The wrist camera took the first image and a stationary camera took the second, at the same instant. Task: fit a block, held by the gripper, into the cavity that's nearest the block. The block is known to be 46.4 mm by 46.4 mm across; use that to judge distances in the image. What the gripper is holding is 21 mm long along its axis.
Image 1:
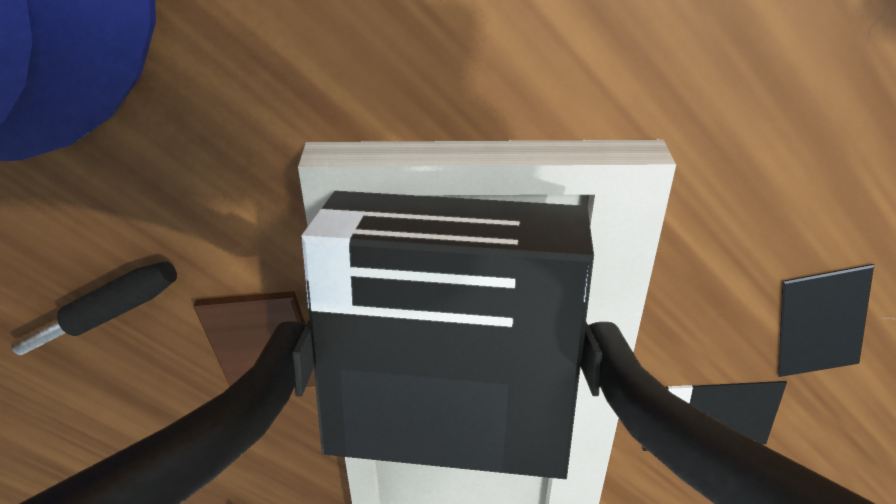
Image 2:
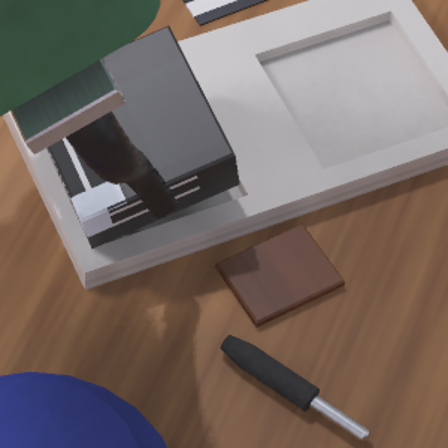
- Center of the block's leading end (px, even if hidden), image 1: (456, 304)
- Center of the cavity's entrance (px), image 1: (466, 291)
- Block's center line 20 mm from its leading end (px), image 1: (443, 364)
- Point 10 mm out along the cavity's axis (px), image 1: (467, 324)
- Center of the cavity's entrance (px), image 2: (140, 158)
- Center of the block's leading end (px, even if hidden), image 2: (135, 152)
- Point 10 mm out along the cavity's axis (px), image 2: (141, 138)
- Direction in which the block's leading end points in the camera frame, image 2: [0.13, 0.41, 0.90]
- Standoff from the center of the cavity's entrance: 7.4 mm
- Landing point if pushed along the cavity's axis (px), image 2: (134, 167)
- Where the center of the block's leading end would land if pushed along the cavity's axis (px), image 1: (456, 280)

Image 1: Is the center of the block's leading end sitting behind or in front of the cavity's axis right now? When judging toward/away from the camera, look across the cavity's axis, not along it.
In front

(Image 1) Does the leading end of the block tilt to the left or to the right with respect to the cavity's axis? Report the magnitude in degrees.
Right, 7°

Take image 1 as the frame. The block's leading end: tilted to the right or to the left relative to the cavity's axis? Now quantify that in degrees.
Right, 7°

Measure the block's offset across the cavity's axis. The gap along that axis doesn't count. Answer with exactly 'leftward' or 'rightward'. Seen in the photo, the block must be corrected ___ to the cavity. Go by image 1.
rightward

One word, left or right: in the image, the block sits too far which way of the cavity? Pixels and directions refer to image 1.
left

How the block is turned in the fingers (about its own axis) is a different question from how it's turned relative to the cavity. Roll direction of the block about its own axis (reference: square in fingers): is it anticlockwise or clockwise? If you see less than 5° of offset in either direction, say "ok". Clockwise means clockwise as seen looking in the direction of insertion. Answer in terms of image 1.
ok

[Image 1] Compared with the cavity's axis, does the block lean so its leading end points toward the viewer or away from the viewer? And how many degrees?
Away, 11°

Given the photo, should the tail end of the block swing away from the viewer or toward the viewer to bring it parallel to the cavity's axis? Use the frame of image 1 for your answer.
Away

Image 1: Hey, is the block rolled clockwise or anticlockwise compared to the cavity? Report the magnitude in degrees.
0°

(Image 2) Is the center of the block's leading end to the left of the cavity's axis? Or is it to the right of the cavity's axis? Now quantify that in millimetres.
Left, 1.8 mm

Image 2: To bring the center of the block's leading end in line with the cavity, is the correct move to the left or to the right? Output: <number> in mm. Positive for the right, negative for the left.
+1.8
